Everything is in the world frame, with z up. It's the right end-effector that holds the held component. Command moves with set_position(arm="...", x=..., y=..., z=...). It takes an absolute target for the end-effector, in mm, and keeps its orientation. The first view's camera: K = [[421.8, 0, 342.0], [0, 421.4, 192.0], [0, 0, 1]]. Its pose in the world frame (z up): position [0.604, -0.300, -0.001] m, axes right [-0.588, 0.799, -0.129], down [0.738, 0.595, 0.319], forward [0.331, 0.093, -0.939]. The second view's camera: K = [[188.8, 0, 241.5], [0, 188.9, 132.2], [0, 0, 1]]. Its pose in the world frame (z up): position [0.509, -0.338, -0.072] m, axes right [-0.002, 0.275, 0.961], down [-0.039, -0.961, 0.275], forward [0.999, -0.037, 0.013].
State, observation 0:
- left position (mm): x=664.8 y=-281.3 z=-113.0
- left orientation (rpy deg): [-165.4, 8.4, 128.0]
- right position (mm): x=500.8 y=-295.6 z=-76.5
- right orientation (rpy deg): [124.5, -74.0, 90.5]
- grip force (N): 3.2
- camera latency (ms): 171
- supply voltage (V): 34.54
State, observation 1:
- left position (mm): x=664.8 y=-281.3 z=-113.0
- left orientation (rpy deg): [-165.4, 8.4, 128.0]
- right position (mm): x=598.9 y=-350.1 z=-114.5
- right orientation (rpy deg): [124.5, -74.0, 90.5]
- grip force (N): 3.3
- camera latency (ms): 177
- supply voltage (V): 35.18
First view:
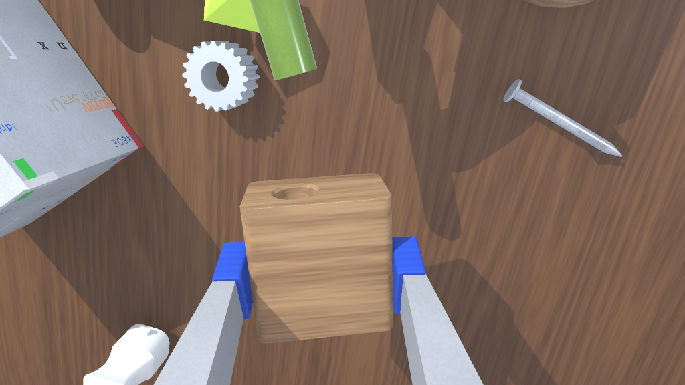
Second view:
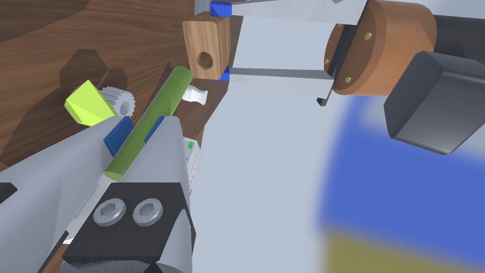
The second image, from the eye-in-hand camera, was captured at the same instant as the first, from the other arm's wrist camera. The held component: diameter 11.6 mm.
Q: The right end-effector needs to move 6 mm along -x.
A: set_position(arm="right", x=592.9, y=-350.1, z=-114.5)
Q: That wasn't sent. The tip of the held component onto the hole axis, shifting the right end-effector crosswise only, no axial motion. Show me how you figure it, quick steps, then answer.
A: Now at x=598.9 y=-350.1 z=-114.5
Move by x=1.3 y=-1.5 z=3.1
x: 598.9 + 1.3 = 600.2
y: -350.1 - 1.5 = -351.6
z: -114.5 + 3.1 = -111.4
=> set_position(arm="right", x=600.2, y=-351.6, z=-111.4)
